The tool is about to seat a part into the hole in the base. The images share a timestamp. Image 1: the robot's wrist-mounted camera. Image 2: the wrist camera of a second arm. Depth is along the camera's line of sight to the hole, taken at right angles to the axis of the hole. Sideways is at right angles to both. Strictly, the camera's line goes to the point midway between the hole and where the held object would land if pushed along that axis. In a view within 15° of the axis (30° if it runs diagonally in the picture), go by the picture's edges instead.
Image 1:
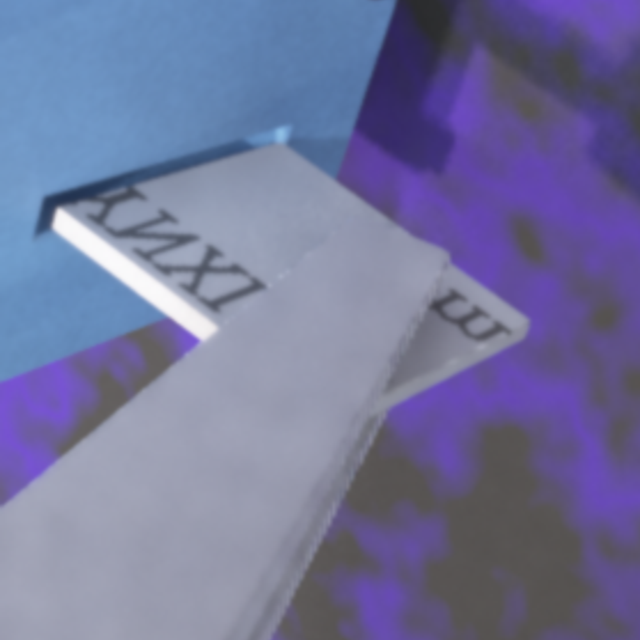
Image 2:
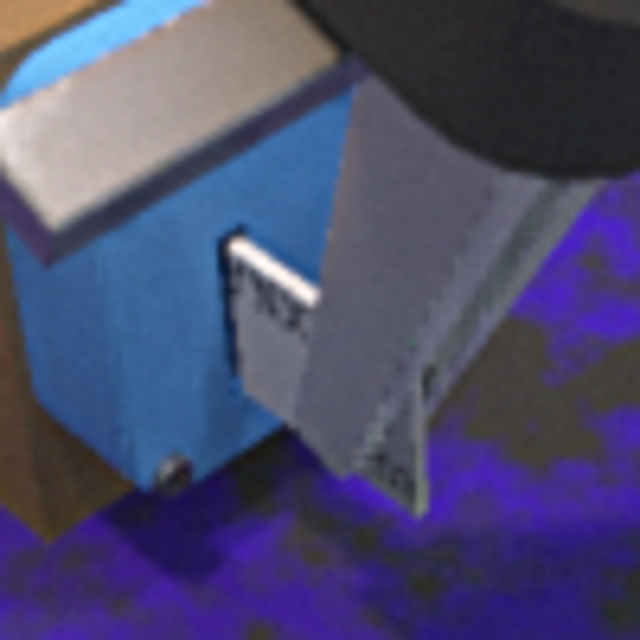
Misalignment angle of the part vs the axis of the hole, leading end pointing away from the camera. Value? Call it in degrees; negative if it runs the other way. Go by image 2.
+0.2
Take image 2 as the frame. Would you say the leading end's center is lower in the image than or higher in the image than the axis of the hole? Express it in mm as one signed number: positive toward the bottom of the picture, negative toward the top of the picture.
0.0
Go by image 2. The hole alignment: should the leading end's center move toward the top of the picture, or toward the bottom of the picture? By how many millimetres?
0.0 mm
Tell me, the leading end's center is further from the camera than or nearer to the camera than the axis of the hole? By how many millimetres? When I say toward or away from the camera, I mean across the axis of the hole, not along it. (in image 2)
0.0 mm
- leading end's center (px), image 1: (173, 180)
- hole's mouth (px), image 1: (171, 179)
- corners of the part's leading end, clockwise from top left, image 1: (56, 206), (279, 140), (273, 158), (51, 226)
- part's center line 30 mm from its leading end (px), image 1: (421, 363)
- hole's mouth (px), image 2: (239, 314)
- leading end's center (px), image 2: (240, 315)
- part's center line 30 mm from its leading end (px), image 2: (408, 434)
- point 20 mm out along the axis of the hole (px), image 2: (348, 392)
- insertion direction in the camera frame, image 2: [-0.71, -0.42, 0.56]
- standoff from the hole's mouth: 0.2 mm
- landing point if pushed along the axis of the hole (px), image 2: (239, 314)
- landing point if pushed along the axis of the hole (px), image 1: (171, 179)
